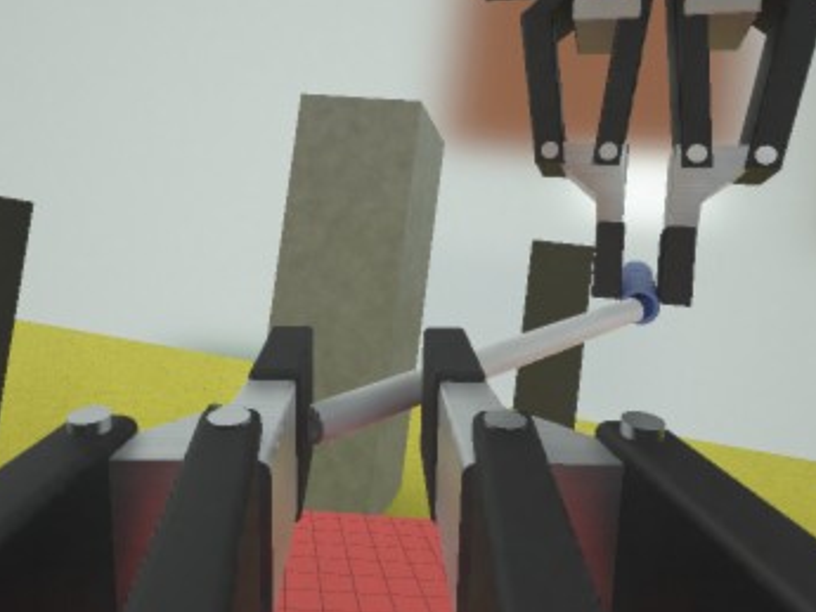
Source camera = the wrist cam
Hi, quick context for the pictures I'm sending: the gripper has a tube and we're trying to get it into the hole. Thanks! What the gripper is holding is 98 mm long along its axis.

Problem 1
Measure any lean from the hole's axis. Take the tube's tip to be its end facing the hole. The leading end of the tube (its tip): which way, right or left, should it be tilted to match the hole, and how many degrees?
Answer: Left, 28°

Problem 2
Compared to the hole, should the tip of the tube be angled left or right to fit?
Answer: Left.

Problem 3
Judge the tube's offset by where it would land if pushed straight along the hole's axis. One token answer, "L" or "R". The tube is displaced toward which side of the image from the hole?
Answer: L

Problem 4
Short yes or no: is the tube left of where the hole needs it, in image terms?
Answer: Yes

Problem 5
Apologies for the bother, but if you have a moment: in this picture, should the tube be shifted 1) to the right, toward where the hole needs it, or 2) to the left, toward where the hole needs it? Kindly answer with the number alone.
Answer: 1
